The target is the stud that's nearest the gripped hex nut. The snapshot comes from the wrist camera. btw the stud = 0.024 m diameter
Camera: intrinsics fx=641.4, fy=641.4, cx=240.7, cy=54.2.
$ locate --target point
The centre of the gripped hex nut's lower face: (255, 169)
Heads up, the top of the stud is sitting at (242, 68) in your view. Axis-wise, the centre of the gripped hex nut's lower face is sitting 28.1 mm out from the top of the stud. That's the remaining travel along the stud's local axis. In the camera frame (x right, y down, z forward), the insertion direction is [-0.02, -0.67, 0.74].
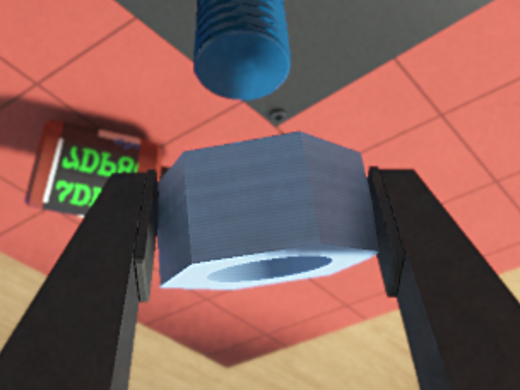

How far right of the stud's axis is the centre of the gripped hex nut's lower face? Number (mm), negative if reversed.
2.2

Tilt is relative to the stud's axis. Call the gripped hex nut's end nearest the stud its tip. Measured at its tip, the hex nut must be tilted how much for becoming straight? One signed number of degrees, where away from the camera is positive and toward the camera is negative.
+21°

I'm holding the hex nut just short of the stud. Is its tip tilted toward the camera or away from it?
Toward the camera.

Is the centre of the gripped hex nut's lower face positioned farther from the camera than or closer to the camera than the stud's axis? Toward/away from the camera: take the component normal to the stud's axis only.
farther

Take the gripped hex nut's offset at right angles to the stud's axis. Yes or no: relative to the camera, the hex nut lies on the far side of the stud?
Yes
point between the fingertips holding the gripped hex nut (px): (262, 186)
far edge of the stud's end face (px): (243, 100)
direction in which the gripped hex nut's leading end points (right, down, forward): [-0.12, -0.88, 0.46]
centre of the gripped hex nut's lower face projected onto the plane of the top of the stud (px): (251, 76)
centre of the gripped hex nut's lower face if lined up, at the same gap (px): (245, 161)
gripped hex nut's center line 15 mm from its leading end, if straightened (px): (258, 231)
